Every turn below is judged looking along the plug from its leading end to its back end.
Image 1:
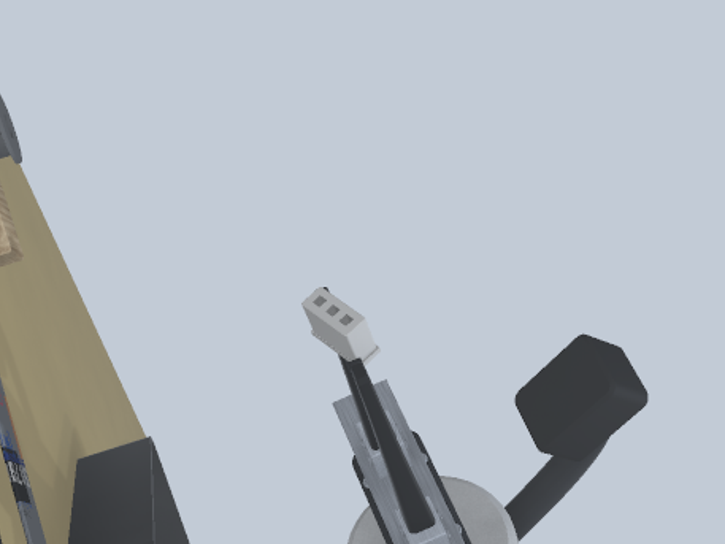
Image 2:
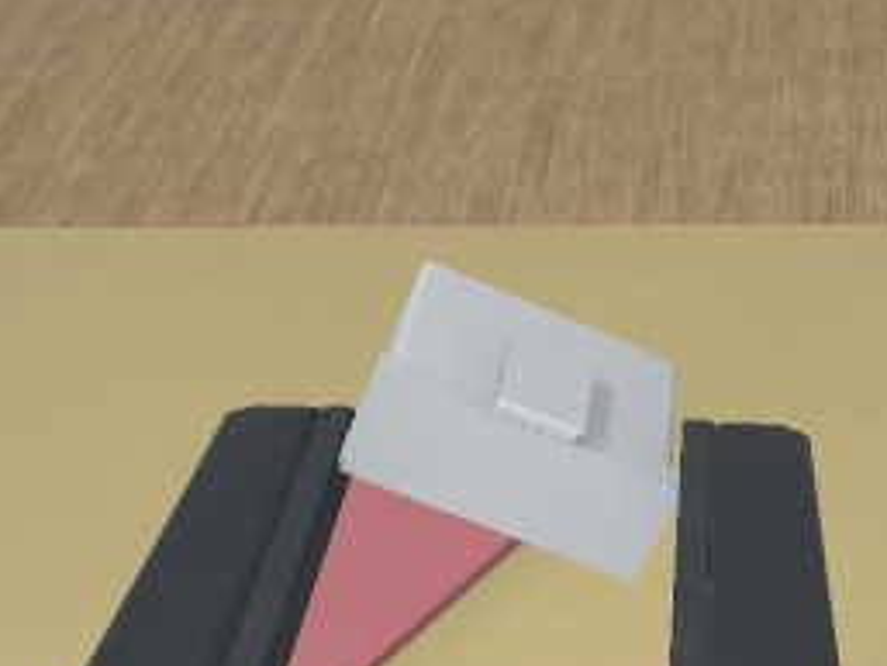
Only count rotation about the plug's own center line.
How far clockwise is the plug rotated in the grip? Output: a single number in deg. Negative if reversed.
-24
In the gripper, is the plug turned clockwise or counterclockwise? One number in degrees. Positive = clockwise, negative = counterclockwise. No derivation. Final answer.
-24
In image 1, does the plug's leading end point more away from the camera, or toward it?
Toward
